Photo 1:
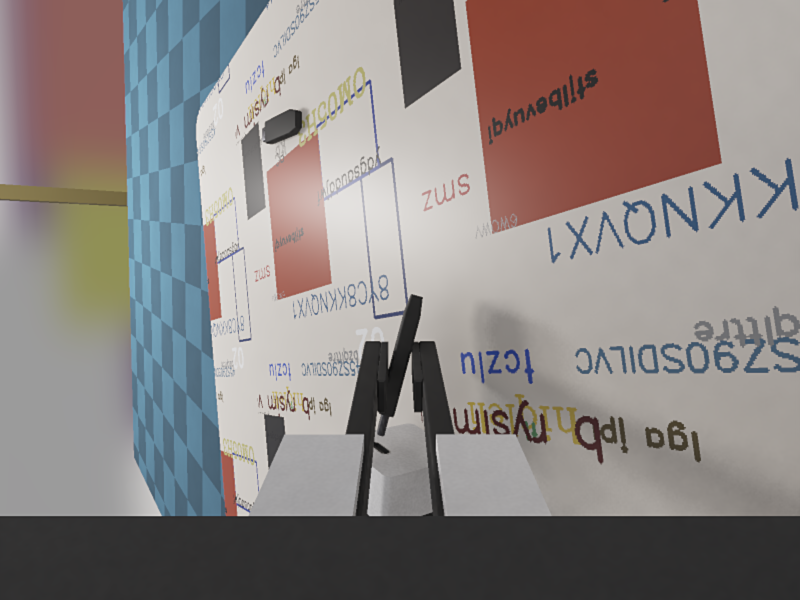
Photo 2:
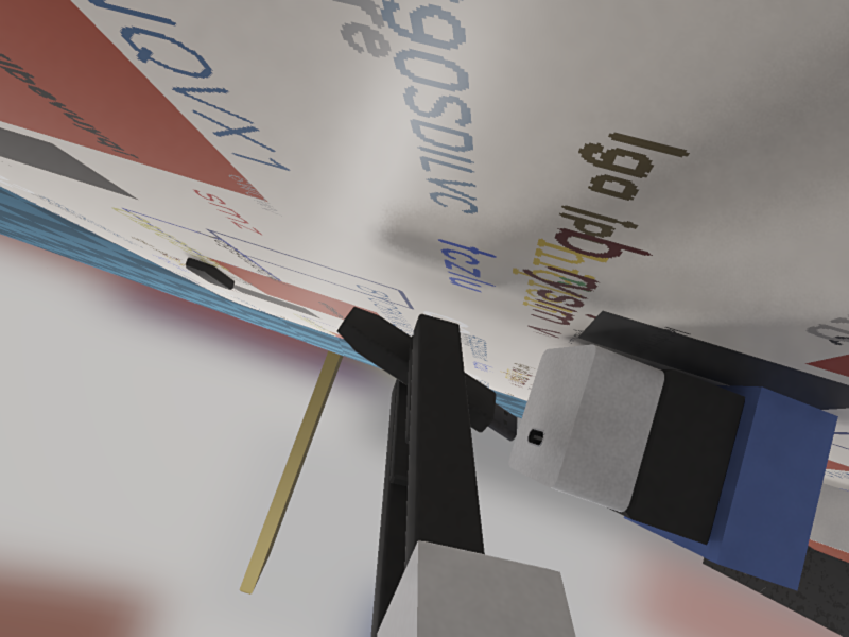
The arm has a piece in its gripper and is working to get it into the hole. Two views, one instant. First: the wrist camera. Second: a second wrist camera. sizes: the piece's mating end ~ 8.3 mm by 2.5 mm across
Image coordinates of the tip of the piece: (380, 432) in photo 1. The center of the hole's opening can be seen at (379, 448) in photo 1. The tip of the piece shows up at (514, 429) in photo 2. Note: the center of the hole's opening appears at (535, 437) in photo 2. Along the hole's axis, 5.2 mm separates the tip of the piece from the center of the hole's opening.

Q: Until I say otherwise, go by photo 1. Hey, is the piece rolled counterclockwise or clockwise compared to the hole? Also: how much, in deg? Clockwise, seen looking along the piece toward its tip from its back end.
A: Clockwise, 35°
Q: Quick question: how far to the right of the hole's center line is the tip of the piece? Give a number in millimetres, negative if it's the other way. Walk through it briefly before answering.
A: Tip at (380, 432), hole at (379, 448)
Gap along the axis ≈ 5.2 mm
Pushed straight in, it lands at (379, 447)
Its miss has a component of 0.2 px left
Scale that way ≈ 3.11 px/mm
Offset = 0.2 / 3.11 = 0.1 mm
Final answer: -0.1
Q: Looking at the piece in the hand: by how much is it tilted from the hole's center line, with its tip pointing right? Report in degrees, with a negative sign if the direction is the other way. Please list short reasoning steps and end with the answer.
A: Tip at (380, 432)
30 mm back along its center line: (404, 342)
If it were straight, that would be at (386, 341)
The difference has a component of 17.9 px right
At about 3.18 px/mm, that's 17.9 / 3.18 = 5.6 mm
Its back end leans asin(5.6 / 30) = 11° that way, so its tip points left
Final answer: -11
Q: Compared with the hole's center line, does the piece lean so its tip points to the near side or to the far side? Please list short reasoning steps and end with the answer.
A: If it were straight, the piece would be seen about 66° from end-on
It's seen about 74° from end-on
Its back end leans 74 - 66 = 8° to the far side, so its tip points to the near side
Final answer: Near side
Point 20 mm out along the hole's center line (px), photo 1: (383, 388)
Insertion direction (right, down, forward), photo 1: [-0.07, 0.98, 0.17]
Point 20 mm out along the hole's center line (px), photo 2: (454, 408)
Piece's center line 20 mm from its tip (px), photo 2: (441, 381)
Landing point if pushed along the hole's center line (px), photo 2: (535, 436)
